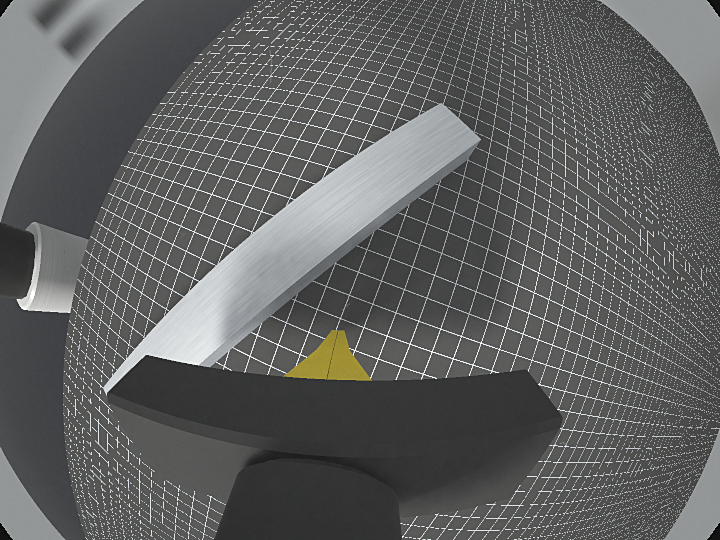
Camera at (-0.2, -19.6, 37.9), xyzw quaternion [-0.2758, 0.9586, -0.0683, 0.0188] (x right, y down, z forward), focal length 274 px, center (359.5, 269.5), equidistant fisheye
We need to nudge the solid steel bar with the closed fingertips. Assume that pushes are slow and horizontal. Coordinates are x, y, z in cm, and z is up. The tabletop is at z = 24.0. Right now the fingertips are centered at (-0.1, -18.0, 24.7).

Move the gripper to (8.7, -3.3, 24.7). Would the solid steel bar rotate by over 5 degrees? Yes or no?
No

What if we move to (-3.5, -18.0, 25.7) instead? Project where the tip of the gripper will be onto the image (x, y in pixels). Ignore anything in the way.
(401, 376)

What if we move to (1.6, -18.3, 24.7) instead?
(312, 311)

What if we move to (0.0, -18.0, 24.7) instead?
(336, 334)

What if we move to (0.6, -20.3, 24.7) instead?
(352, 288)
